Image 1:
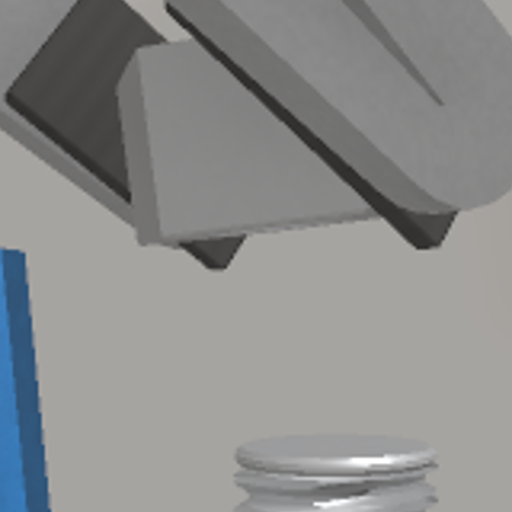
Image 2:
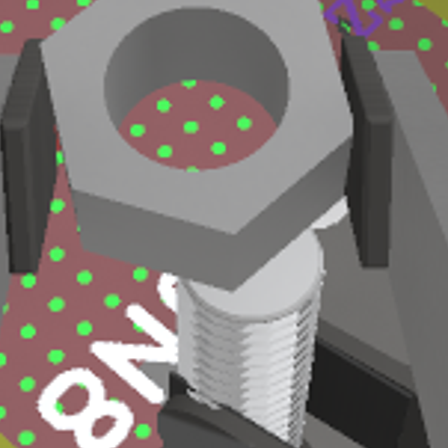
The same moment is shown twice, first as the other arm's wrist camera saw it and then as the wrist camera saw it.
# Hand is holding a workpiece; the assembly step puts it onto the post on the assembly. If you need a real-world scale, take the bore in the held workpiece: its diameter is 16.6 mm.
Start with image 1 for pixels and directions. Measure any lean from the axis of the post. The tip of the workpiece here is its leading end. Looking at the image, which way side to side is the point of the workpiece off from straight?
Right

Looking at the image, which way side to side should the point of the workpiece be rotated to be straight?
Left

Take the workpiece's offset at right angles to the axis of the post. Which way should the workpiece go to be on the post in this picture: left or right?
right

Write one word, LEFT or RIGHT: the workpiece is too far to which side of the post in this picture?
LEFT

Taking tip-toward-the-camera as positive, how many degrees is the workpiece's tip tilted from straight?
-4 degrees

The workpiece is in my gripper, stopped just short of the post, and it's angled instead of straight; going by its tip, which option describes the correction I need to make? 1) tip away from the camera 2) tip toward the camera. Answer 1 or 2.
2

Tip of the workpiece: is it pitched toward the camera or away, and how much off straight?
Away, 4°

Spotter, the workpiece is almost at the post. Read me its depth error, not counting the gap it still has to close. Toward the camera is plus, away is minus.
-5.1 mm

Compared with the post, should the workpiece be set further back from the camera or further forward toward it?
Further forward
